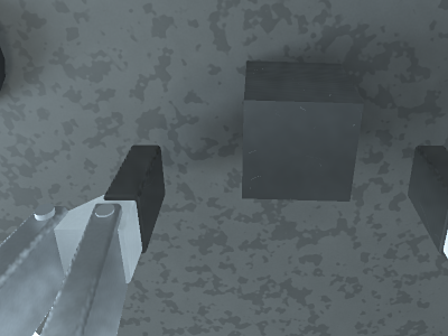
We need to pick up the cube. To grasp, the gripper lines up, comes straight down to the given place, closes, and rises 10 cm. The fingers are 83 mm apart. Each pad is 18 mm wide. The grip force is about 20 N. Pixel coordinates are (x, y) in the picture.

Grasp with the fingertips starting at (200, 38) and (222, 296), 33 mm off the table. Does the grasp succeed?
No.
